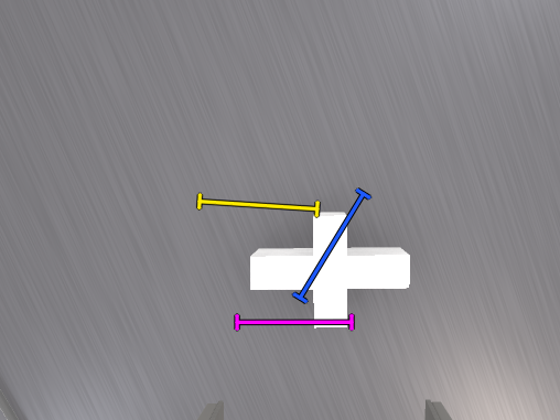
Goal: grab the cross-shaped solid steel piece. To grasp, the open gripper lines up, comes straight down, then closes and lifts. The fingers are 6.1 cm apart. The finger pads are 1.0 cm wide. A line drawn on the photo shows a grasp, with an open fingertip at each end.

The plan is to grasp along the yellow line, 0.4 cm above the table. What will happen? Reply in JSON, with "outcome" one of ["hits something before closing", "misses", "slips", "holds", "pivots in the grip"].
{"outcome": "hits something before closing"}
